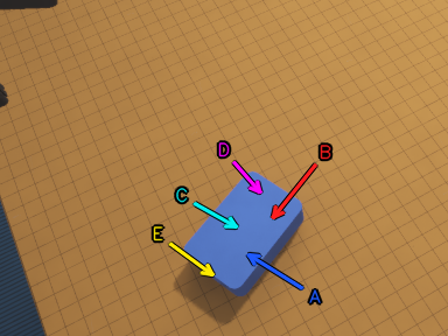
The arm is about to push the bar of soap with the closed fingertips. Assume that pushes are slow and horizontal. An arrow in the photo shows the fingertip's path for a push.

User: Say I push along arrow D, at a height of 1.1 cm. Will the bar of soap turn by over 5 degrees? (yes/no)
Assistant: yes
